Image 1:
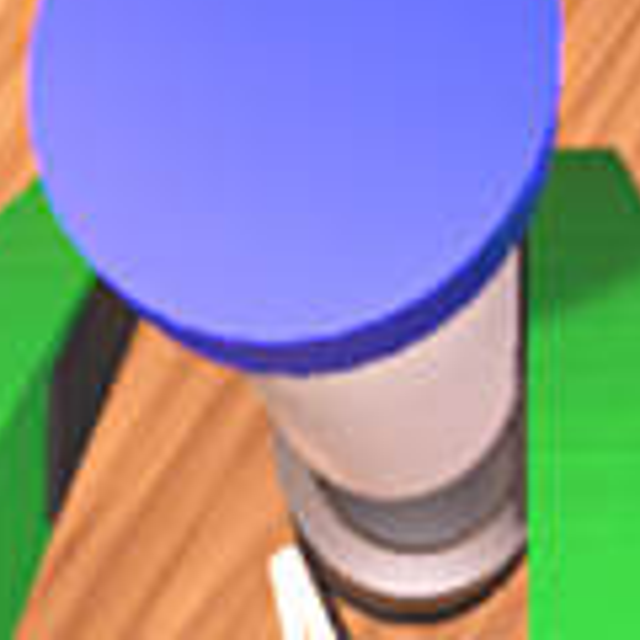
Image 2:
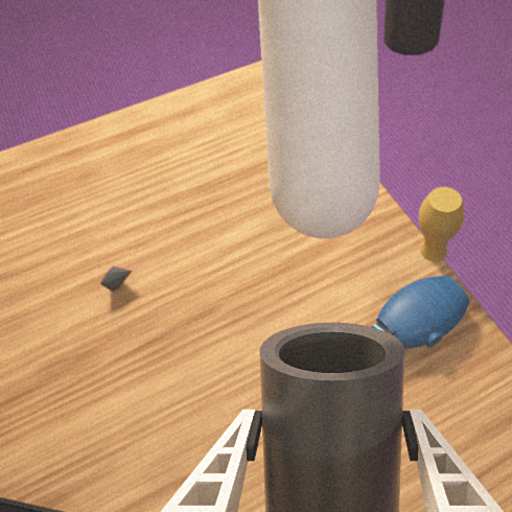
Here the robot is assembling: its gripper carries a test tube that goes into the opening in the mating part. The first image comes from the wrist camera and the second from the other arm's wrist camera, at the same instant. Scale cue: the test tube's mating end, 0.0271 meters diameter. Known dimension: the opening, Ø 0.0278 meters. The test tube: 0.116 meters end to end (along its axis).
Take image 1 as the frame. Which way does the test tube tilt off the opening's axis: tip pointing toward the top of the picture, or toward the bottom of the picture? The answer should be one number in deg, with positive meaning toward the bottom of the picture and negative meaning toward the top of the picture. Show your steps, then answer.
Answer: Tip at (403, 368)
50 mm back along its center line: (372, 272)
If it were straight, that would be at (401, 283)
The difference has a component of 10.7 px toward the top of the picture
At about 12.4 px/mm, that's 10.7 / 12.4 = 0.9 mm
Its rear end leans asin(0.9 / 50) = 1° that way, so its tip points toward the bottom of the picture
So: 1
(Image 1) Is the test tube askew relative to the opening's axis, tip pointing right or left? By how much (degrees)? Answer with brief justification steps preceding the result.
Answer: Tip at (403, 368)
50 mm back along its center line: (372, 272)
If it were straight, that would be at (401, 283)
The difference has a component of 29.6 px left
At about 10.99 px/mm, that's 29.6 / 10.99 = 2.7 mm
Its rear end leans asin(2.7 / 50) = 3° that way, so its tip points right
So: right, 3°
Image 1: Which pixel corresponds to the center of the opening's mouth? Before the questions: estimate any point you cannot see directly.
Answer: (420, 410)
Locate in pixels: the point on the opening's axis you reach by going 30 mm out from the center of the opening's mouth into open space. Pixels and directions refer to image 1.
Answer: (421, 374)
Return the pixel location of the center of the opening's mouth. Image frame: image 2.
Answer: (332, 347)
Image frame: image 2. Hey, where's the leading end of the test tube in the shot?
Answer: (326, 237)
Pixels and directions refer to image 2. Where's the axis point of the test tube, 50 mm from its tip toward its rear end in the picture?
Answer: (318, 23)
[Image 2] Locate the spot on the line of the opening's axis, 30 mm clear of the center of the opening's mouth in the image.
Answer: (332, 234)
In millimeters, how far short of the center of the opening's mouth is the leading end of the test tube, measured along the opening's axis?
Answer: 29.0 mm
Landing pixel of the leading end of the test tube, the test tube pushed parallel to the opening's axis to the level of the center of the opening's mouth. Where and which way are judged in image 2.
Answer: (327, 345)
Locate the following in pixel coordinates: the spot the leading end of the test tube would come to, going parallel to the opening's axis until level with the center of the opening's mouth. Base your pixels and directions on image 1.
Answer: (404, 404)
